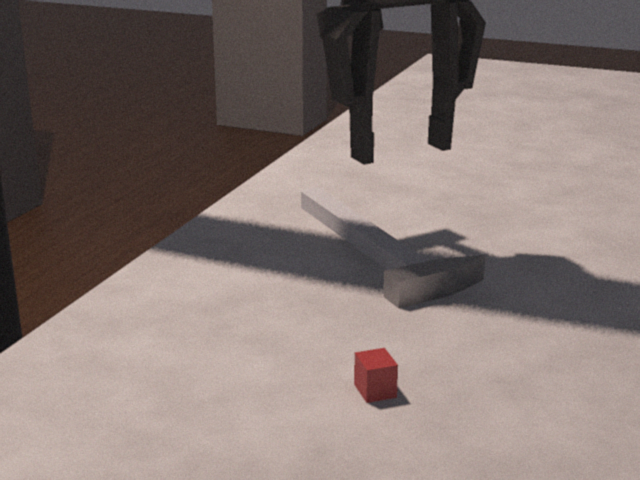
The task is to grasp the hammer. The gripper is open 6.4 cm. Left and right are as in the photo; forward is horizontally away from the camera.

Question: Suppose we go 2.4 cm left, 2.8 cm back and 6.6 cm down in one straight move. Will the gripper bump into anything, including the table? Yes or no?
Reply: No
